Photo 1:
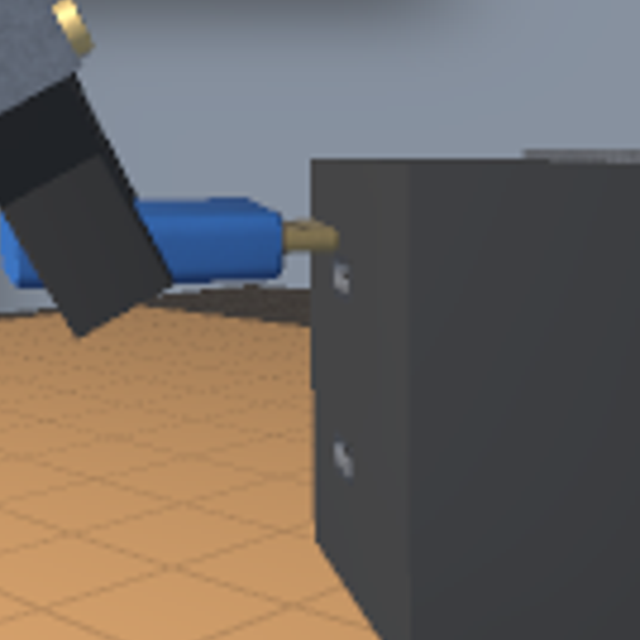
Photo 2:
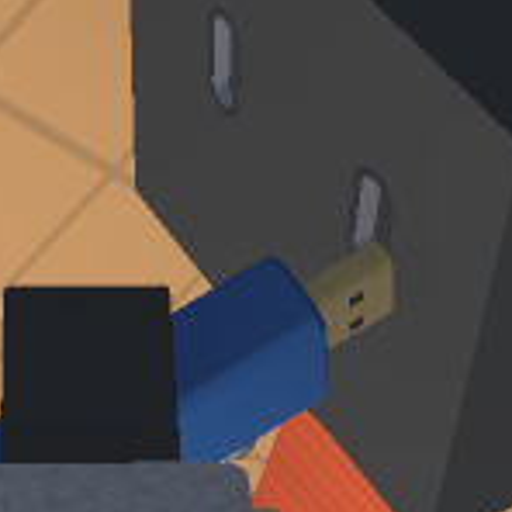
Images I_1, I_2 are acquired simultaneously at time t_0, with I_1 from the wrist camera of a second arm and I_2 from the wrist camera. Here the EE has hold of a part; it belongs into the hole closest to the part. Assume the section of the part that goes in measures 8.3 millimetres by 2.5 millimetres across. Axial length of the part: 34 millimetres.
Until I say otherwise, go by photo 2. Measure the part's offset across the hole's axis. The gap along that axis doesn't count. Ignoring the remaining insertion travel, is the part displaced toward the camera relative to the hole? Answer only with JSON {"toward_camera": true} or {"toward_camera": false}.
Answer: {"toward_camera": true}

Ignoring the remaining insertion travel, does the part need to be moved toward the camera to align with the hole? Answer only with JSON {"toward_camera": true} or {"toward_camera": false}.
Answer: {"toward_camera": false}

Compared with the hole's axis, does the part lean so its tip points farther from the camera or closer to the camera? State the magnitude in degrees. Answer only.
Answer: 9° closer

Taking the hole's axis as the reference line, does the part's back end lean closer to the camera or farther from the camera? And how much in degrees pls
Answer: 9° farther

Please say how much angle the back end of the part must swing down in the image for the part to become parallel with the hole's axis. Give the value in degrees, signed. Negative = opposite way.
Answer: -6

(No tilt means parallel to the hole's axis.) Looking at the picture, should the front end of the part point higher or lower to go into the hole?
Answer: lower
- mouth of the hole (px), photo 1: [341, 277]
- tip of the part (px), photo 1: [325, 235]
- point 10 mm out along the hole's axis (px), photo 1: [250, 279]
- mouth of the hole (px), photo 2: [369, 223]
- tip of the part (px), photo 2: [385, 275]
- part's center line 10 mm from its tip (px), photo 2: [266, 347]
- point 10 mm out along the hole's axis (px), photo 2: [252, 278]
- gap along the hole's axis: 1.8 mm
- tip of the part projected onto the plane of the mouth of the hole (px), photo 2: [406, 265]
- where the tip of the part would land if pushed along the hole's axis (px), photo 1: [341, 235]
